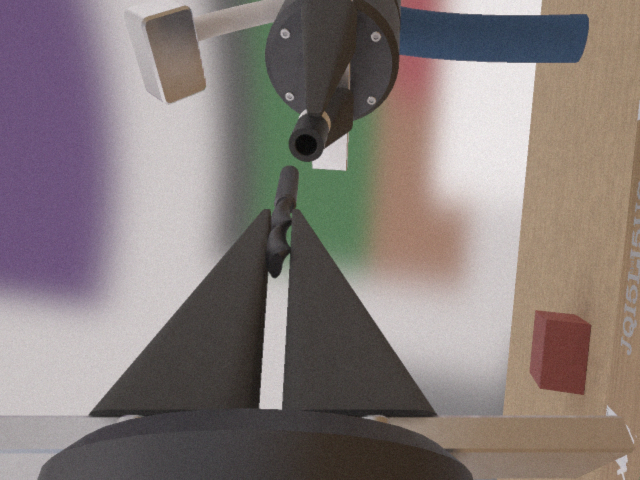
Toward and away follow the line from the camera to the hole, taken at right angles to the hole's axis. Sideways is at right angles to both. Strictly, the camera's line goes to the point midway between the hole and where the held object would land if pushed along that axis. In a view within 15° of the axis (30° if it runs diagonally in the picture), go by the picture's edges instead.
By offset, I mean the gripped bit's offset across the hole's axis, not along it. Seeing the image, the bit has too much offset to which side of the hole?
The left
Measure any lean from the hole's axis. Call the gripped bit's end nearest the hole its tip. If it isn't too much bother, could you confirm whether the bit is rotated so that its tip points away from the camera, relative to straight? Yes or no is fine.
Yes
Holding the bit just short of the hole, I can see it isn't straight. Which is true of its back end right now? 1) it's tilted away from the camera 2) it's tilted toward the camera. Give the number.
2
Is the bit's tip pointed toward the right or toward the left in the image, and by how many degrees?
Toward the left, 4°
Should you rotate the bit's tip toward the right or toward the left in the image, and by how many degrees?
Toward the right, 4°
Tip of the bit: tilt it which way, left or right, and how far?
4° to the right
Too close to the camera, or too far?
Too far.
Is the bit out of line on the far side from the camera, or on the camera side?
On the far side from the camera, 0.9 mm.
